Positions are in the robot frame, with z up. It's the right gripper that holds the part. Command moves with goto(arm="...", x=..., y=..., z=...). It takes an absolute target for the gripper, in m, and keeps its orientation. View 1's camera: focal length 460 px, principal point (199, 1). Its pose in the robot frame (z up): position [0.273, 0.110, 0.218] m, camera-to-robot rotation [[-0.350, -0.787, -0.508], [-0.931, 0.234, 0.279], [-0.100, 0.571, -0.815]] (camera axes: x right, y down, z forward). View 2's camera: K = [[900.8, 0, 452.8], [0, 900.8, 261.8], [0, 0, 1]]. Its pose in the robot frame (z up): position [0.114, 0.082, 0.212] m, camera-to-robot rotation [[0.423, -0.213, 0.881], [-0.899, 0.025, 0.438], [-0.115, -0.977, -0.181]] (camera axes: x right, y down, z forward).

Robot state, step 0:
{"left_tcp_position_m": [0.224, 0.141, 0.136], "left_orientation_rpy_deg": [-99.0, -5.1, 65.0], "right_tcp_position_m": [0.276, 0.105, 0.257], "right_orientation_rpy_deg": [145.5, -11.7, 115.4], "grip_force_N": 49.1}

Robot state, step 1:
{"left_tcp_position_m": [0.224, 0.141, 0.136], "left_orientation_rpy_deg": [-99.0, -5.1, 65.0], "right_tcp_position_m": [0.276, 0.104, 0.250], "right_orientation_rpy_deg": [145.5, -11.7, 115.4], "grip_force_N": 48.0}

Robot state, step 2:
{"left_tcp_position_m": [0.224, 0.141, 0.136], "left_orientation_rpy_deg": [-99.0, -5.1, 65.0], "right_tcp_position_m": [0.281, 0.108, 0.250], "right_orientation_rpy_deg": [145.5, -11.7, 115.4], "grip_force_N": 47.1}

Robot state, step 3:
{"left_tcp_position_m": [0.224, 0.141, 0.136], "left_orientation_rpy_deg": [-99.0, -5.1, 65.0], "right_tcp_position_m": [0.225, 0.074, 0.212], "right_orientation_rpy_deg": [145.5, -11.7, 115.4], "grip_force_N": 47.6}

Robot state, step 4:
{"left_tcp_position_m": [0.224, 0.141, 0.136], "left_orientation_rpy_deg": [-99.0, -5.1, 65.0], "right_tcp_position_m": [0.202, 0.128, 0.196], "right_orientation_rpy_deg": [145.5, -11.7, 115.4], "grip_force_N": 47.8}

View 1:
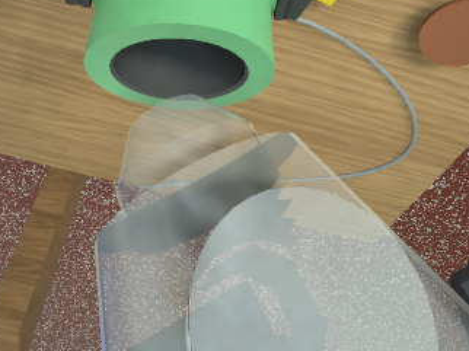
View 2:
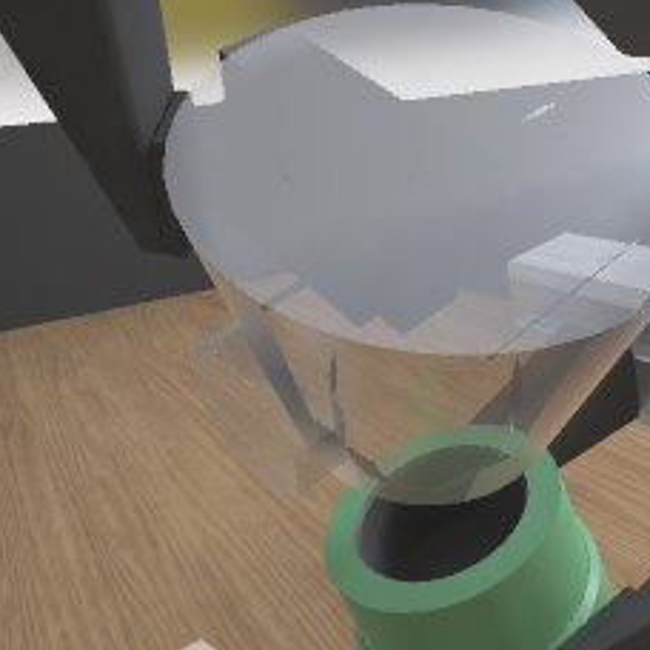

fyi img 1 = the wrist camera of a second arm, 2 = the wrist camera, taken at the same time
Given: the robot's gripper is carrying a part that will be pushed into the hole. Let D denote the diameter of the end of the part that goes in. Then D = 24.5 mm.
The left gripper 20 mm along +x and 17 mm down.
goto(arm="left", x=0.244, y=0.141, z=0.119)
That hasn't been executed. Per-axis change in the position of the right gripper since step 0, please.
[-0.074, 0.023, -0.061]
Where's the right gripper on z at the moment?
0.196
